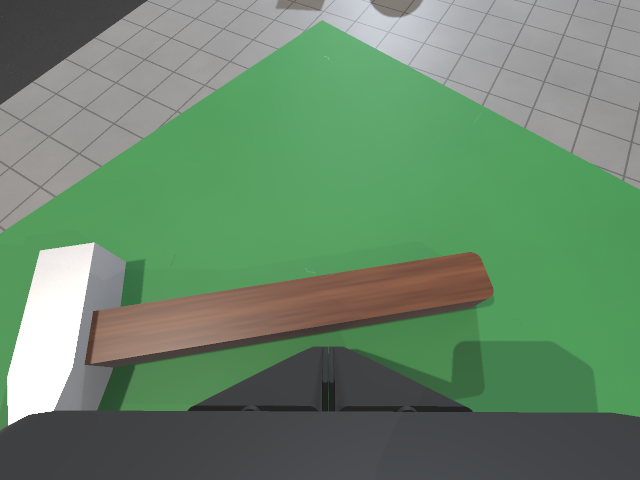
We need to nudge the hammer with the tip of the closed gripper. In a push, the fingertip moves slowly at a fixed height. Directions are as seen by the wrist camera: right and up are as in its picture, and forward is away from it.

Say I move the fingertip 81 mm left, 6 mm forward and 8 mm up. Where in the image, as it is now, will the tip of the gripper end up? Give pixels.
(134, 334)

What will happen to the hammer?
It slides, and turns counterclockwise by about 20° (seen from above).
